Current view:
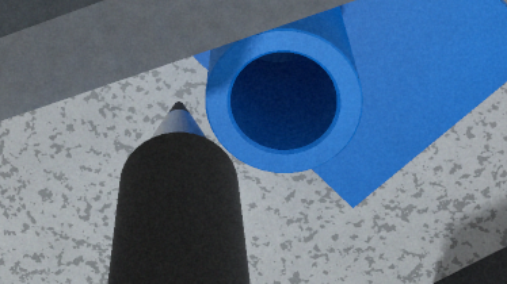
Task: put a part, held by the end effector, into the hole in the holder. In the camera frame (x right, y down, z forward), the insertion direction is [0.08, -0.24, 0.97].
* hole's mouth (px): (283, 103)
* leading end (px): (178, 106)
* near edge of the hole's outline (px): (286, 53)
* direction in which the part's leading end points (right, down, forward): [0.00, -0.25, 0.97]
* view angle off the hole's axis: 25 deg
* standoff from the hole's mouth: 7.1 mm
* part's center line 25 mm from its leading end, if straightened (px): (166, 174)
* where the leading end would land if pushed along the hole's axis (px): (181, 90)

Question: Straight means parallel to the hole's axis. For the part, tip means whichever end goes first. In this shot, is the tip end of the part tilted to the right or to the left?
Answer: It's tilted to the left.

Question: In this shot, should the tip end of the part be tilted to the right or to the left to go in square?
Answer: It should be tilted to the right.

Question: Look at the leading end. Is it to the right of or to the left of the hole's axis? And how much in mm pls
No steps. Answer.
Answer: 19.5 mm left

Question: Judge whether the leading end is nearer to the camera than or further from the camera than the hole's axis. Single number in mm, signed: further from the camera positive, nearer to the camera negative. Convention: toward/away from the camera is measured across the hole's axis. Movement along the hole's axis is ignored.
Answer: -1.3

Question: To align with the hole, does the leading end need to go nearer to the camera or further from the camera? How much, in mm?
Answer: 1.3 mm further

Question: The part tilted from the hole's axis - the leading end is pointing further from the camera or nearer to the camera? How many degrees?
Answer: 1 deg nearer

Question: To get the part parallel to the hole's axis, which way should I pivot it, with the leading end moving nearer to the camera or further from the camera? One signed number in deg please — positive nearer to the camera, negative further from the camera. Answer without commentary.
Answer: -1
